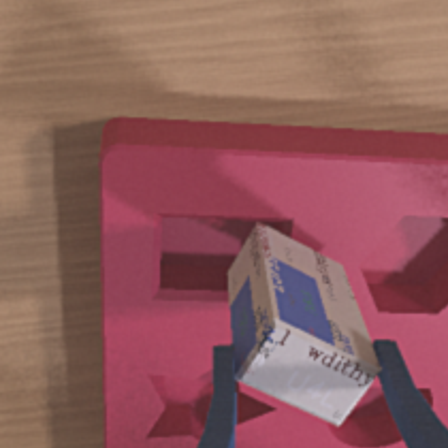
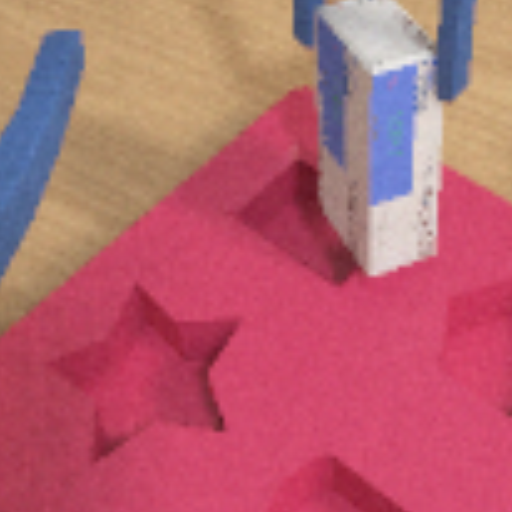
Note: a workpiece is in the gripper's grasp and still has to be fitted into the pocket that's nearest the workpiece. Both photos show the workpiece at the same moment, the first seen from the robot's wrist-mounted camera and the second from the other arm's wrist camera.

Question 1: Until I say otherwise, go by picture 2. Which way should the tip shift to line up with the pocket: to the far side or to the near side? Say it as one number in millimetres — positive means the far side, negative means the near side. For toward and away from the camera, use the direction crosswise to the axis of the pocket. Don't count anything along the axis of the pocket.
9.6
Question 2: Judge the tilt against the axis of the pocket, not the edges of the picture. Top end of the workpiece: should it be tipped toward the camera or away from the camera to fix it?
toward
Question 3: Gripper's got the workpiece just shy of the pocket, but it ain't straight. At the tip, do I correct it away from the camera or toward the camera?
Away
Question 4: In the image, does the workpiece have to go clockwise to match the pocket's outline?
No.
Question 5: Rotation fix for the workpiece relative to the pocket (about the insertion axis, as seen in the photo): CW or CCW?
CCW
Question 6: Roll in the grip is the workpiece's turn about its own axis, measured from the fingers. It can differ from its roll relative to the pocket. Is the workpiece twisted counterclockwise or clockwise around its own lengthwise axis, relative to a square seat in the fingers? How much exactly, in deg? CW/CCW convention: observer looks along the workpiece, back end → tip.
clockwise, 30°
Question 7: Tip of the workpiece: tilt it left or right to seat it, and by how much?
Right by 3°
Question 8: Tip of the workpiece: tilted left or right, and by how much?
Left by 3°
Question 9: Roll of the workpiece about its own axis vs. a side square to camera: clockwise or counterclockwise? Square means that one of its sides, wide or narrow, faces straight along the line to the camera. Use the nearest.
counterclockwise
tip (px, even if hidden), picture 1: [284, 267]
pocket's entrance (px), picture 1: [220, 260]
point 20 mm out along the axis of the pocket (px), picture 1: [226, 307]
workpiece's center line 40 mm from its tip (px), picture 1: [302, 350]
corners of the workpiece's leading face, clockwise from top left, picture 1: [259, 225], [336, 265], [308, 306], [233, 269]
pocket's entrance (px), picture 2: [316, 211]
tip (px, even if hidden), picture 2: [375, 232]
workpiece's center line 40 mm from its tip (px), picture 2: [378, 70]
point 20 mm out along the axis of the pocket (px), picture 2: [311, 147]
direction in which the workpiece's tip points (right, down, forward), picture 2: [0.01, 0.81, 0.58]
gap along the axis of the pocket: 3.9 mm
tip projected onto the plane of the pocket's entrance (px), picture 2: [375, 244]
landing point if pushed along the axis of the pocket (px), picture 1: [282, 258]
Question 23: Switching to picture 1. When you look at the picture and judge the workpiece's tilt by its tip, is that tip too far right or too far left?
The tip is too far right.
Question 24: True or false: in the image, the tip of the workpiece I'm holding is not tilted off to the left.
True
